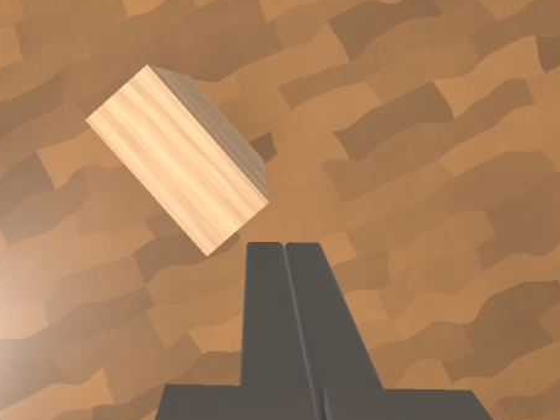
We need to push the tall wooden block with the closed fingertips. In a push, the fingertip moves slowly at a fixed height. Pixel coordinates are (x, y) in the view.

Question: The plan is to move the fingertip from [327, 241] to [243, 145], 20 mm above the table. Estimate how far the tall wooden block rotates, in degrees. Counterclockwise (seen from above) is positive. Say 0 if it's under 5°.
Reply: 20
